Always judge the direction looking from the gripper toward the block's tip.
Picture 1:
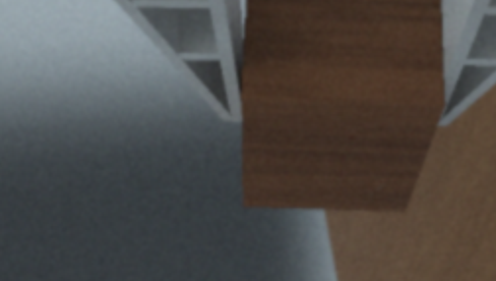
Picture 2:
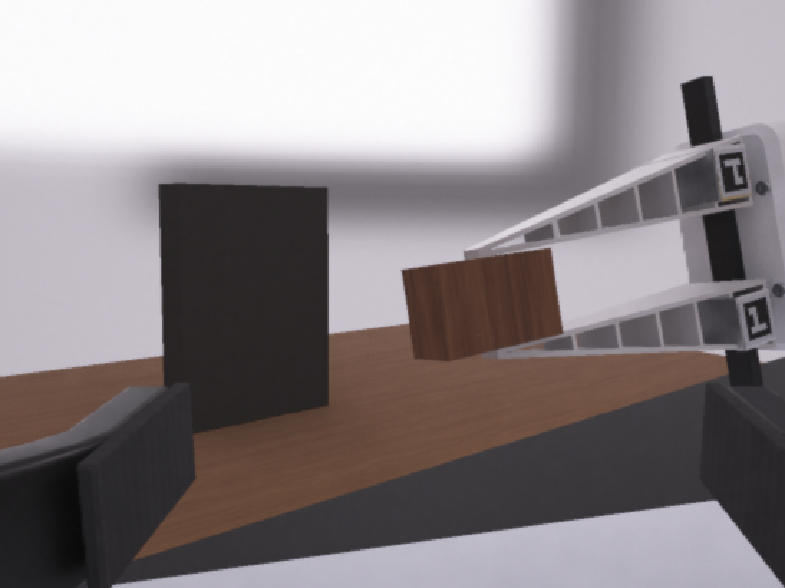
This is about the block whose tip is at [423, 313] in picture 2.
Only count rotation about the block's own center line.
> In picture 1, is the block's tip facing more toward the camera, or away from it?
Away
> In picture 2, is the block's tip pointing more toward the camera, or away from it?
Toward
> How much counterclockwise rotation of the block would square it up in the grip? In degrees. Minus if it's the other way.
0
